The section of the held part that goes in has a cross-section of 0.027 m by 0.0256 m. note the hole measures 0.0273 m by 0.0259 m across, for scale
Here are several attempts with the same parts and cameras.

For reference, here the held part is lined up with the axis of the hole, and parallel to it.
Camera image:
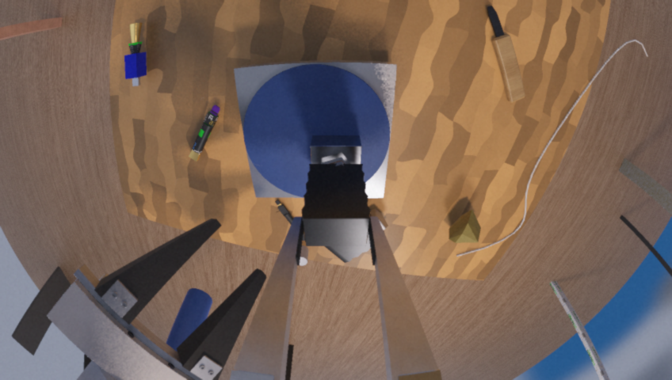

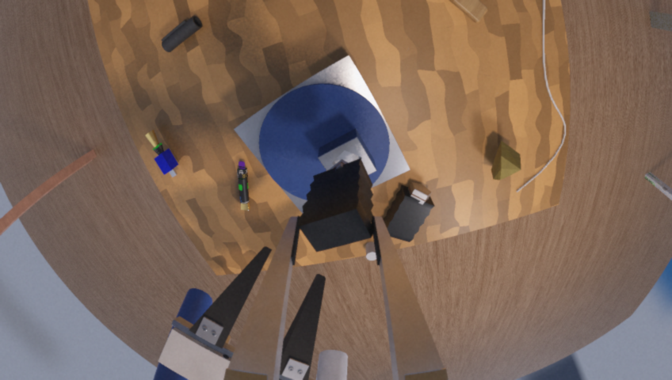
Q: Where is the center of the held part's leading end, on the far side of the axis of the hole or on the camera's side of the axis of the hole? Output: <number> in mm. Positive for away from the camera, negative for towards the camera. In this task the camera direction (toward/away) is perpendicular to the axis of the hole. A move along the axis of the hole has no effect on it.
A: -6.1
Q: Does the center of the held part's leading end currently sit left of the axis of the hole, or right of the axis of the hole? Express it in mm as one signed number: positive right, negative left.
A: -3.6
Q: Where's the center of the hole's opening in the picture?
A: x=347, y=164
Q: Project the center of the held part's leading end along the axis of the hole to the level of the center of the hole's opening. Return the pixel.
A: x=343, y=158

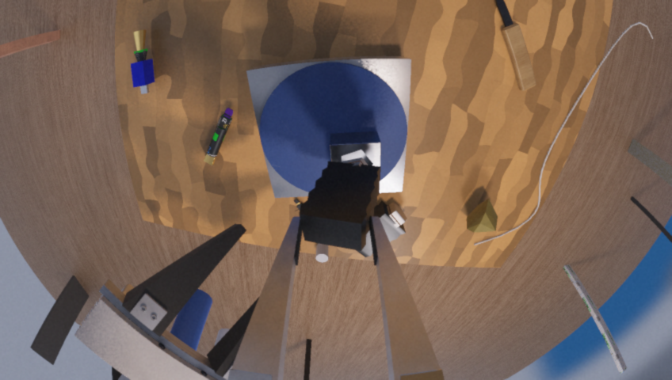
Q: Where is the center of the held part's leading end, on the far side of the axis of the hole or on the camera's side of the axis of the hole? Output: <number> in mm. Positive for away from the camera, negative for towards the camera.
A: 0.0
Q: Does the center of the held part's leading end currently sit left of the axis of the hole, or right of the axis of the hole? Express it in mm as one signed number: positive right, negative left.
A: 0.0
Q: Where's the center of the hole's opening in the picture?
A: x=356, y=164
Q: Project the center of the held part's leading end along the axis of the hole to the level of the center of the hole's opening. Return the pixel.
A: x=356, y=164

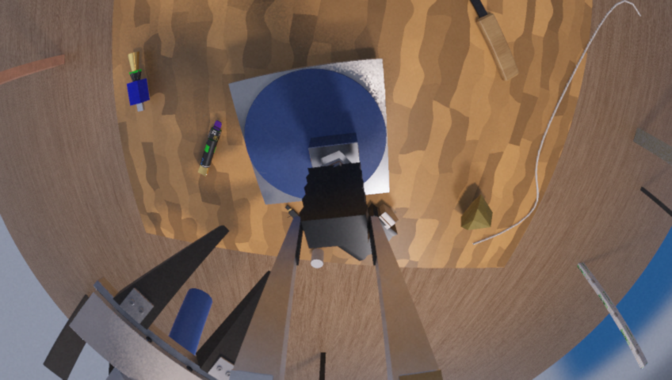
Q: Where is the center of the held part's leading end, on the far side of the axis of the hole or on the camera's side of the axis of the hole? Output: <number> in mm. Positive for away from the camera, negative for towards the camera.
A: 0.0
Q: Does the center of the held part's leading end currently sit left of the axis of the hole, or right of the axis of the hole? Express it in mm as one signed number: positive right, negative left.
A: 0.0
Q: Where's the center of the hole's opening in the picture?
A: x=336, y=165
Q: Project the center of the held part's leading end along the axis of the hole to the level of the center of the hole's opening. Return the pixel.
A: x=336, y=165

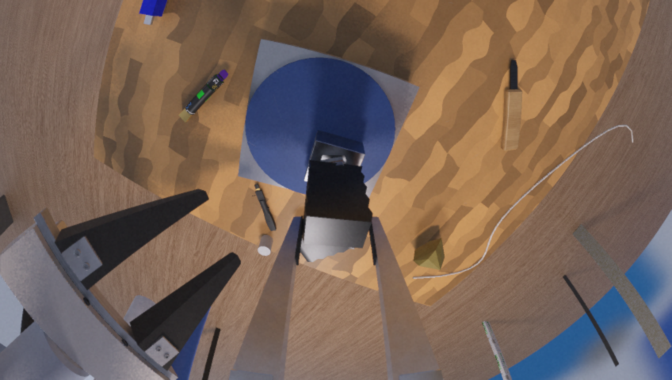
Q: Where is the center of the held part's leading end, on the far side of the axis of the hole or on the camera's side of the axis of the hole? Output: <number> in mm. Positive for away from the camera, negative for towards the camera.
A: 0.0
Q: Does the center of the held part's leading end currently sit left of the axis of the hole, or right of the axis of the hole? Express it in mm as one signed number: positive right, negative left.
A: -0.1
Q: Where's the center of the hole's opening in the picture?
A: x=333, y=167
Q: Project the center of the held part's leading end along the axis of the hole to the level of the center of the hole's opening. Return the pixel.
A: x=333, y=167

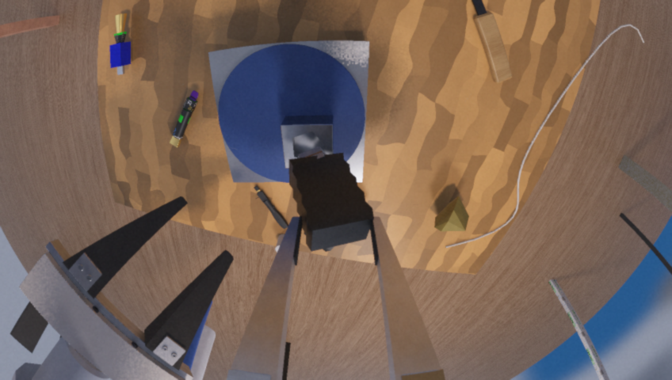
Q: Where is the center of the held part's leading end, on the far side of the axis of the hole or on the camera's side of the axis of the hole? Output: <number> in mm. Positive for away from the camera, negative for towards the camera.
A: +3.8
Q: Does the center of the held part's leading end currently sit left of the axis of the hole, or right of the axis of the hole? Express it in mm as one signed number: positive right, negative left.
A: +5.5
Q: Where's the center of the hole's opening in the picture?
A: x=307, y=147
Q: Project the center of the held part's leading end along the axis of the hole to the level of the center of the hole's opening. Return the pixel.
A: x=313, y=152

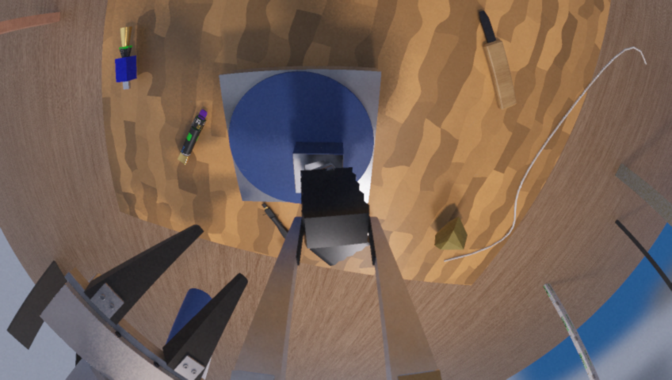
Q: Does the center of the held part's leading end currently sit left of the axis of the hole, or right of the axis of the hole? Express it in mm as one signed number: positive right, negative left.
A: +6.2
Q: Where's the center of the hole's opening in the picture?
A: x=318, y=174
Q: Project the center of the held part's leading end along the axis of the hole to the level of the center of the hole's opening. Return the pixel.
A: x=325, y=174

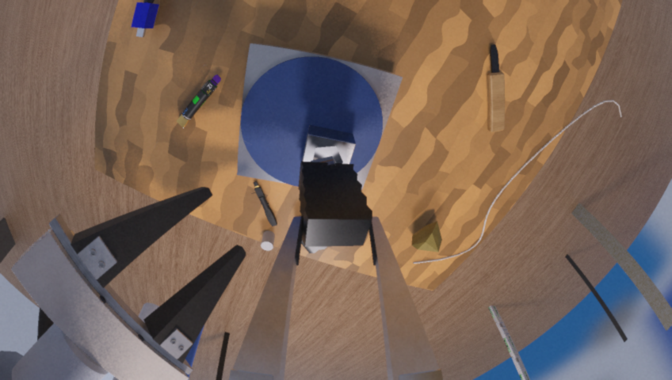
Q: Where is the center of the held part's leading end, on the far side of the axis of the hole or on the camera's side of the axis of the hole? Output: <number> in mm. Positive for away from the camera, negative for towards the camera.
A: -0.9
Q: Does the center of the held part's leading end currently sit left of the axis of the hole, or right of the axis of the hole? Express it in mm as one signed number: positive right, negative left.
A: -2.7
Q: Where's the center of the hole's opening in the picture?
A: x=327, y=159
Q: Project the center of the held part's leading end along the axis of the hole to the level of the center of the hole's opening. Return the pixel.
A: x=323, y=158
